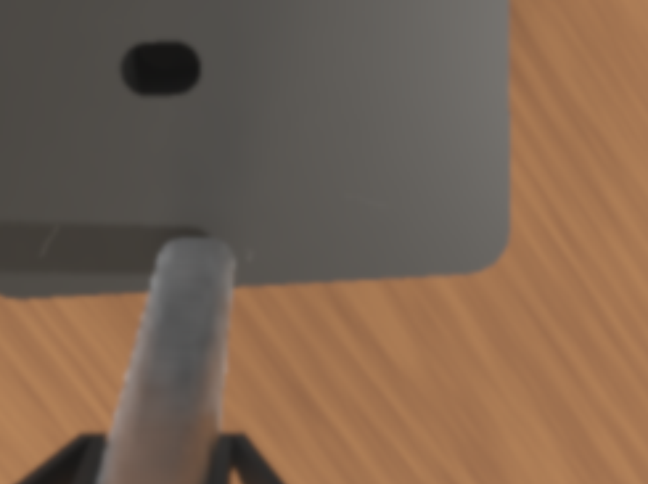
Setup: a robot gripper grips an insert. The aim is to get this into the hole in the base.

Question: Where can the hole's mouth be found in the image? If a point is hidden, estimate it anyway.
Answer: [161, 69]
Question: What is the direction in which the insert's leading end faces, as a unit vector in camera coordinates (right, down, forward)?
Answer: [0.00, -0.29, 0.96]
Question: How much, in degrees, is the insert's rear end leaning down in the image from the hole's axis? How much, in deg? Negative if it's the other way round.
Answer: 2
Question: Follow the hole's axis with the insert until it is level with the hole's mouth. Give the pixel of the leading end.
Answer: [198, 252]
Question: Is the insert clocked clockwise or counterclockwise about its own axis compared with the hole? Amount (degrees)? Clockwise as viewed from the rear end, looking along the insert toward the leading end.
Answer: clockwise, 3°
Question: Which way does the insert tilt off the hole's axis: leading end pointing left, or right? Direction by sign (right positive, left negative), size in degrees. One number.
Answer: 1
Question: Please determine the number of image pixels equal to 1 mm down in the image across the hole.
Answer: 5.8
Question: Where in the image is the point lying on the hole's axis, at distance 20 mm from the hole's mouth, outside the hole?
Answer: [152, 85]
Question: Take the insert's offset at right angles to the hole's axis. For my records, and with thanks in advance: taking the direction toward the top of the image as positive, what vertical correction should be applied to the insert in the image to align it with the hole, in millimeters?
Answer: +32.9 mm
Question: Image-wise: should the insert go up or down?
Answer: Up
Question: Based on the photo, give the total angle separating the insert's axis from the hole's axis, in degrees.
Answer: 3°
